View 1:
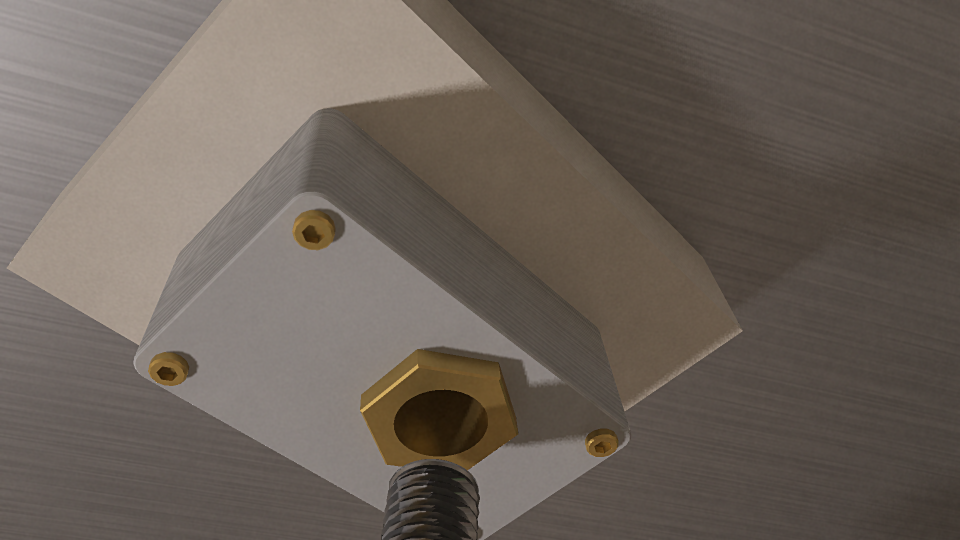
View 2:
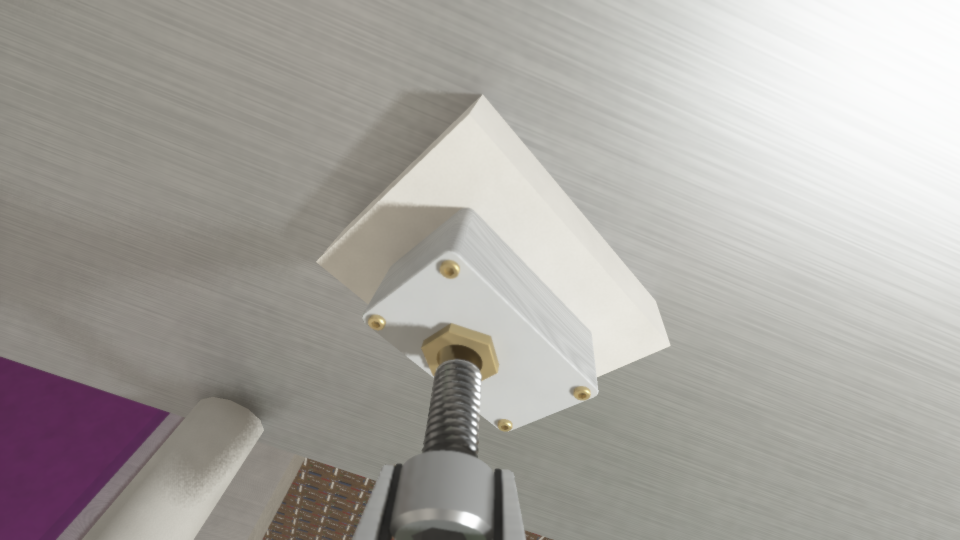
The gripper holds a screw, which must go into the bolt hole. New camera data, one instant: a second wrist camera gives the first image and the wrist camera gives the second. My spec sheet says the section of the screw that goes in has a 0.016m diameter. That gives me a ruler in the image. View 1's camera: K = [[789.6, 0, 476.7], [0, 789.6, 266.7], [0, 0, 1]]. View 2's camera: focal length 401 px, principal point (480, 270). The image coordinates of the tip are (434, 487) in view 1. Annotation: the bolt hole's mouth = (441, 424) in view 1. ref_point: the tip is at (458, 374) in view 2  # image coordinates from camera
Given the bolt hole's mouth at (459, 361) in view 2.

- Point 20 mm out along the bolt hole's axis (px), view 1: (445, 516)
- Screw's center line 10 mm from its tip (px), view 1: (429, 536)
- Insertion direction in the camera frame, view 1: [-0.07, -0.57, 0.82]
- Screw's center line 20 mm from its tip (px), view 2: (452, 427)
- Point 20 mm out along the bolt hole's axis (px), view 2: (447, 407)
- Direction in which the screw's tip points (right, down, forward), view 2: [0.04, -0.57, 0.82]
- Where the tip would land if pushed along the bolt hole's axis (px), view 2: (463, 352)
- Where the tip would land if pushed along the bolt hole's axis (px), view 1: (433, 443)

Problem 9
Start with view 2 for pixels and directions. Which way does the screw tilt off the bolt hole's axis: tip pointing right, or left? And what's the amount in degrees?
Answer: 6.2° left

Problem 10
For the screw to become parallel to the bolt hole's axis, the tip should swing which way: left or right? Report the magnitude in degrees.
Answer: 6.2° right

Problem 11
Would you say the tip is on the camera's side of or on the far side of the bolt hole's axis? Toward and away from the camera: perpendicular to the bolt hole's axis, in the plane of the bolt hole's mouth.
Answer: Camera's side

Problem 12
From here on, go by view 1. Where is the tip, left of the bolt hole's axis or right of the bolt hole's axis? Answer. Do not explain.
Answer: Left

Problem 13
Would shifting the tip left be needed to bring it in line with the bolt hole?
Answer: No
